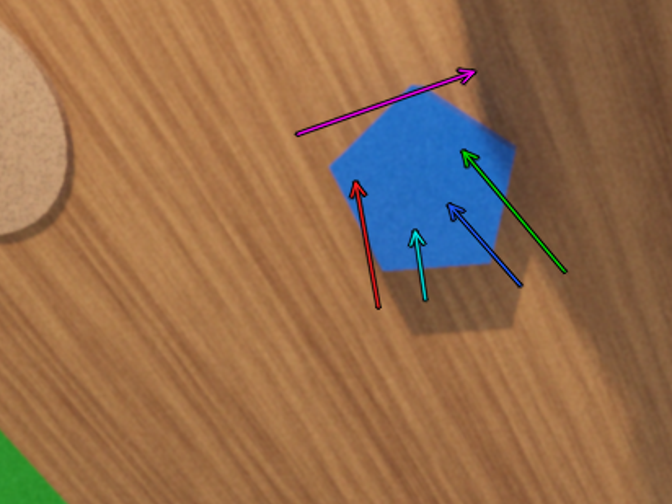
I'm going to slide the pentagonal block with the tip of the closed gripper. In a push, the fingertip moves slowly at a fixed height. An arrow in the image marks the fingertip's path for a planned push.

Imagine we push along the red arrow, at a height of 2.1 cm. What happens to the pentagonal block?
It slides, and turns clockwise by about 40° (seen from above).
